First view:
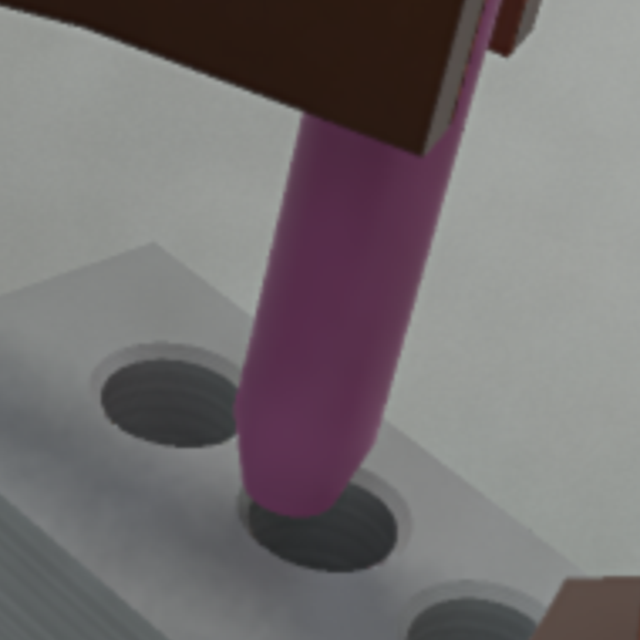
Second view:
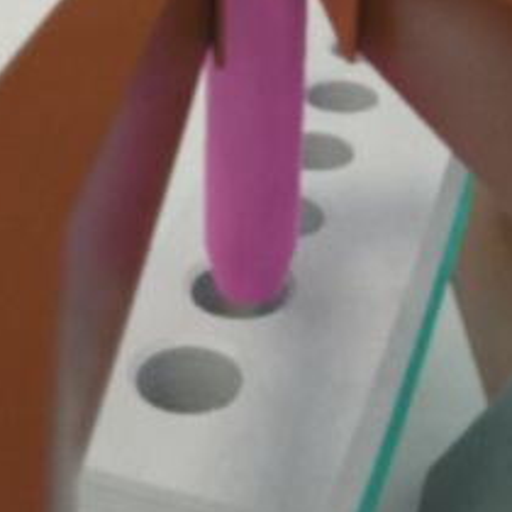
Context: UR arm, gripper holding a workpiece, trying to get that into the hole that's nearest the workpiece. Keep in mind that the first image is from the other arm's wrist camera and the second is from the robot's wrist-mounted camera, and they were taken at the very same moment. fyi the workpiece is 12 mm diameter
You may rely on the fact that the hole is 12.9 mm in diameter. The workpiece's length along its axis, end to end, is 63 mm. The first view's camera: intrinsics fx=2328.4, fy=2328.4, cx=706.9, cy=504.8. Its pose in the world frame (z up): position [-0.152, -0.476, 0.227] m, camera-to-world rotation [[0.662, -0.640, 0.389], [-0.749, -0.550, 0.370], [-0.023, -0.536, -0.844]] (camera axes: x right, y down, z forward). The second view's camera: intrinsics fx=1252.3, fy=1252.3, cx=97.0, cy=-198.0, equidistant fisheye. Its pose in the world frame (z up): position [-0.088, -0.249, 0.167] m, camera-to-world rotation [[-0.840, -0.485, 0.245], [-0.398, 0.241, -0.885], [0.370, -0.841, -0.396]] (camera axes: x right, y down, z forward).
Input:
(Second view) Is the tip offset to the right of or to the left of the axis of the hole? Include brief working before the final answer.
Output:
Tip at [249, 285], hole at [239, 284]
Gap along the axis ≈ 2.3 mm
Pushed straight in, it lands at [248, 299]
Its miss has a component of 9.7 px to the right
Scale that way ≈ 7.68 px/mm
Offset = 9.7 / 7.68 = 1.3 mm
Answer: right
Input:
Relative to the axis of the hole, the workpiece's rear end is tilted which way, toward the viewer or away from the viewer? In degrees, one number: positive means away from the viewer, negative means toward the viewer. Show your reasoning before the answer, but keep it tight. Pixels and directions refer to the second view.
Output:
Tip at [249, 285]
30 mm back along its center line: [255, 77]
If it were straight, that would be at [257, 81]
The difference has a component of 4.8 px away from the viewer
At about 3.88 px/mm, that's 4.8 / 3.88 = 1.2 mm
Its rear end leans asin(1.2 / 30) = 2° that way, so its tip points toward the viewer
Answer: 2
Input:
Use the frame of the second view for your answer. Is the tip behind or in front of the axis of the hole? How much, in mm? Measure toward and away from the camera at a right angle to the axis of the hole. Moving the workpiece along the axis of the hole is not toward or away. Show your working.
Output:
The second view: tip at [249, 285], hole at [239, 284]
The first view: tip at [289, 484], hole at [325, 513]
Let g be the gap along the axis, d the offset away from the second view's camera, and s the offset to the right in the second view
s ≈ 1.3 mm
In the second view it looks -0.1 mm out along the axis: 0.8 g + 0.6 d = -0.1
In the first view it looks -3.5 mm across the axis (right is positive): 0.92 d - 0.39 s = -3.5
Solving: g = 2.3 mm, d = -3.3 mm
Answer: 3.3 mm in front
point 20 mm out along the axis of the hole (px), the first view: [365, 325]
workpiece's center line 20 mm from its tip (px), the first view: [338, 296]
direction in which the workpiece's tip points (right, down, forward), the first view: [-0.30, 0.74, 0.60]
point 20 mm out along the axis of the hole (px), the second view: [244, 156]
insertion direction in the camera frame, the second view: [0.02, 0.97, 0.25]
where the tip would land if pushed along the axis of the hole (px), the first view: [285, 504]
